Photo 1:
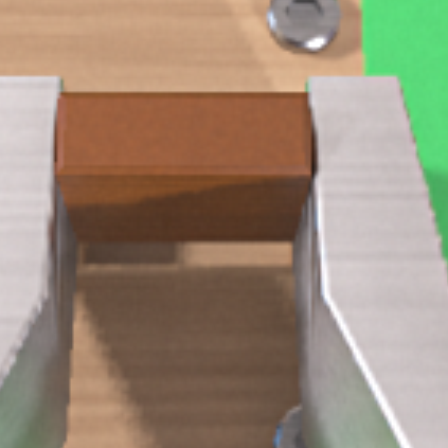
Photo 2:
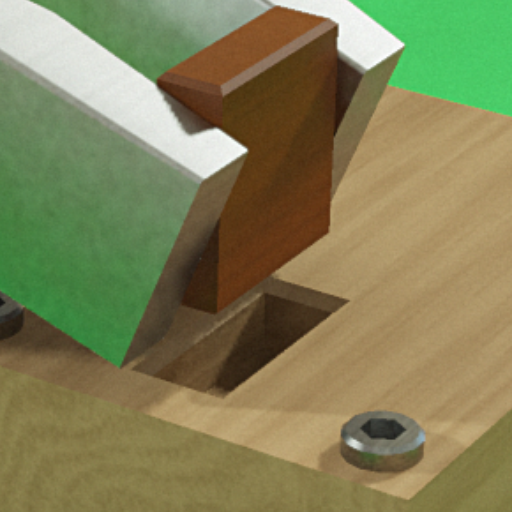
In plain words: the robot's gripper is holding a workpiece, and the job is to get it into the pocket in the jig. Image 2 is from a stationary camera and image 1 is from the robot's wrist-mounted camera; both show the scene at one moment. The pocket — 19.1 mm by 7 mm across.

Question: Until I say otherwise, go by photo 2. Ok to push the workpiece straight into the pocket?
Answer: Yes. It's lined up and straight, so push it straight in.

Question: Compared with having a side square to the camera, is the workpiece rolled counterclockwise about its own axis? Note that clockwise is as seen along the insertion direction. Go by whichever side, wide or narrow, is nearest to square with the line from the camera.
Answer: No
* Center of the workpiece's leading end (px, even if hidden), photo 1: x=185, y=209
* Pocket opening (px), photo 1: x=188, y=225
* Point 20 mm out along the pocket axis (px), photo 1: x=188, y=155
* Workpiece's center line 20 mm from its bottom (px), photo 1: x=184, y=132
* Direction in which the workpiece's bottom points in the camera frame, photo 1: [0.01, 0.27, 0.96]
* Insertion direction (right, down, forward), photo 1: [0.00, 0.26, 0.96]
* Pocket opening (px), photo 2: x=242, y=334
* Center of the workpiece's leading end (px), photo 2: x=242, y=268
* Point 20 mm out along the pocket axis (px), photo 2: x=248, y=120
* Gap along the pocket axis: 6.2 mm
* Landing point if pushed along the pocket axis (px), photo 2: x=241, y=332
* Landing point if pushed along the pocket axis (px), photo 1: x=185, y=228

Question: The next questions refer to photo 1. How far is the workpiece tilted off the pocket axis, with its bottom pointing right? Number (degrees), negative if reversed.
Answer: 0
